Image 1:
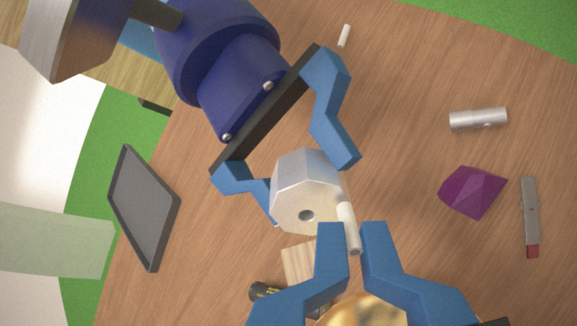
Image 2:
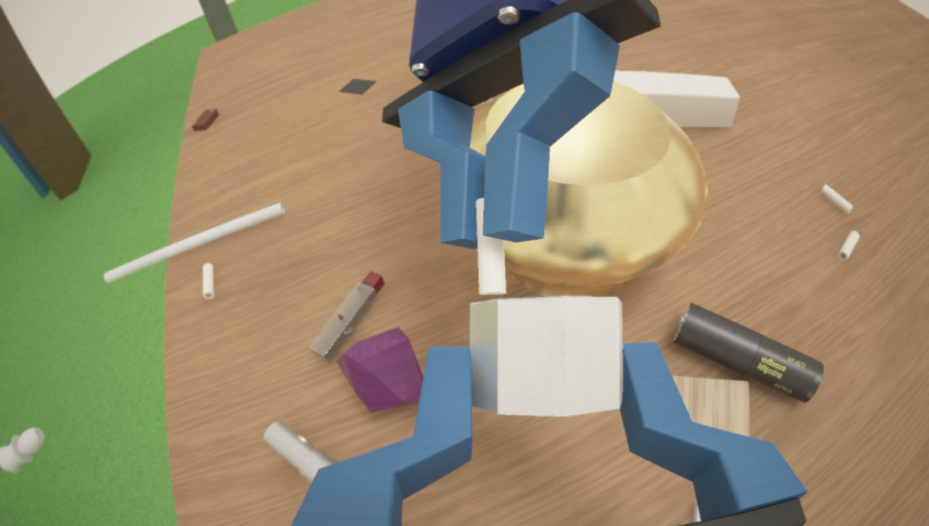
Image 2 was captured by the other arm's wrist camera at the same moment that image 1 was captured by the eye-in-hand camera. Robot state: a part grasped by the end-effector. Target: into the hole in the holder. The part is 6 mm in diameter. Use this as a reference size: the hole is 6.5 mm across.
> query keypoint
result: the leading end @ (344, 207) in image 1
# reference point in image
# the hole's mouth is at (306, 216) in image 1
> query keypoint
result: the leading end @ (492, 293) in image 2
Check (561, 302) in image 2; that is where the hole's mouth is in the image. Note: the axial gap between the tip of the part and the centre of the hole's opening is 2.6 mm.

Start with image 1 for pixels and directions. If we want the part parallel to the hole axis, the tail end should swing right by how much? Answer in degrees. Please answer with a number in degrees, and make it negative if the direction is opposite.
-1
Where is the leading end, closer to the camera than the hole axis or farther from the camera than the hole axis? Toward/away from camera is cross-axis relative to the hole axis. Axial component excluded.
Closer
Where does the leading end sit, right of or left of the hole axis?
Right
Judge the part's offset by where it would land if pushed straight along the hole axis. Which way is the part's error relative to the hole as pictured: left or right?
Right
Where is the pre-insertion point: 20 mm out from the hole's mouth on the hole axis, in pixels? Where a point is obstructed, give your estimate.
(309, 256)
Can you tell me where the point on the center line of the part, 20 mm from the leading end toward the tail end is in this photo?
(353, 248)
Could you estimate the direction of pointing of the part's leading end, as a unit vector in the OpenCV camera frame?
[-0.02, -0.58, 0.81]
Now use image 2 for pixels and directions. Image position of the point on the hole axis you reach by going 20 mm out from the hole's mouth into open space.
(558, 212)
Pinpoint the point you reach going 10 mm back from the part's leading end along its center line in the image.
(490, 250)
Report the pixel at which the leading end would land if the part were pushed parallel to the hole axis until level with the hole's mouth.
(492, 305)
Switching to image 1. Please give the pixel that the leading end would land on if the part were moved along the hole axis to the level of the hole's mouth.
(343, 202)
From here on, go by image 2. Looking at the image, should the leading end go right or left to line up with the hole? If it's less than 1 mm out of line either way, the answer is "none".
Right
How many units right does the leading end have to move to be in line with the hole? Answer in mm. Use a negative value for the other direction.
15.4
